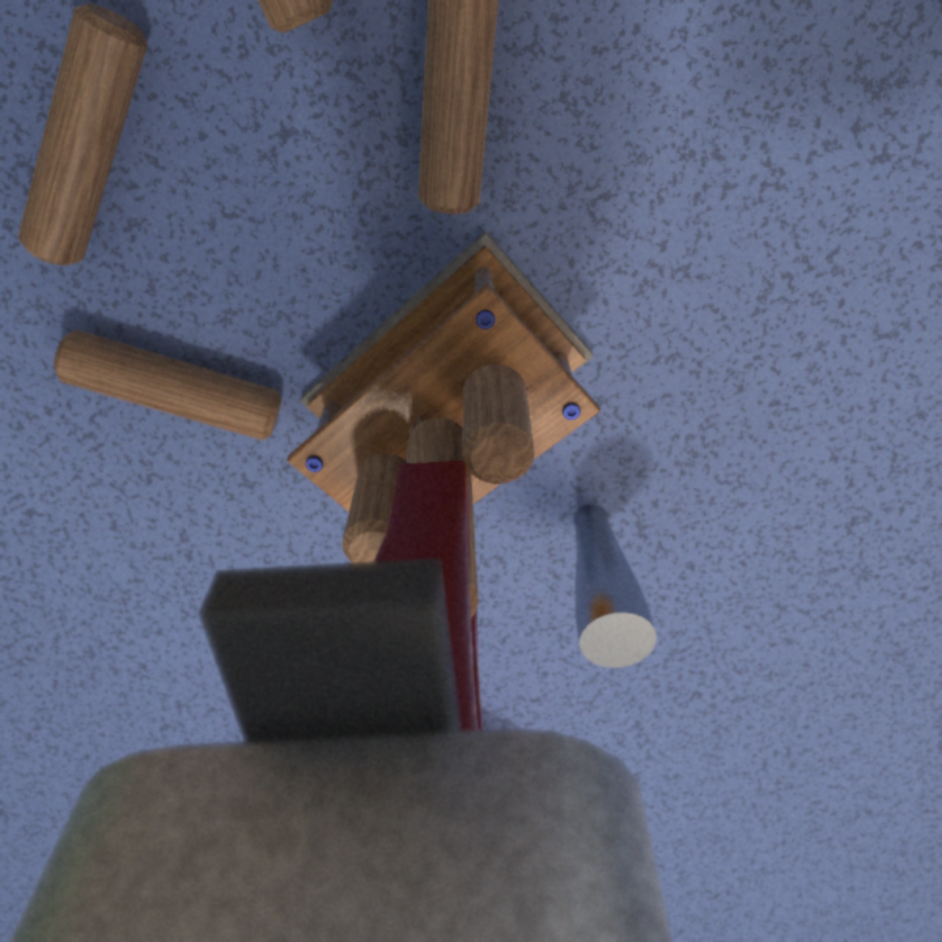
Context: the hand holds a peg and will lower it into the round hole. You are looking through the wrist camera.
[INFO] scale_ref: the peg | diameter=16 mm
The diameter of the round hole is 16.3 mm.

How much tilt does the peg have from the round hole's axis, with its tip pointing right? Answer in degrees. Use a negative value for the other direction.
-1.9
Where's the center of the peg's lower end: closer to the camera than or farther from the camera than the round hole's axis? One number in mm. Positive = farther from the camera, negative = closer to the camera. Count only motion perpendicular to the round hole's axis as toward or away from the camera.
0.0
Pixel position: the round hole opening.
(439, 437)
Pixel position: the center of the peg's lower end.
(438, 440)
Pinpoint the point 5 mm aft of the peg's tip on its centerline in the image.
(438, 450)
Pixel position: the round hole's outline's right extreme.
(469, 439)
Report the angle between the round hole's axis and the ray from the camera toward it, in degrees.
30.5°
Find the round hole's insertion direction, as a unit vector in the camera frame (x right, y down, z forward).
[0.00, -0.54, 0.84]
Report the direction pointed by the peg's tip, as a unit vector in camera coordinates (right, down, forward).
[-0.03, -0.56, 0.83]
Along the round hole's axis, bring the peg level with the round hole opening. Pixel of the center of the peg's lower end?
(439, 437)
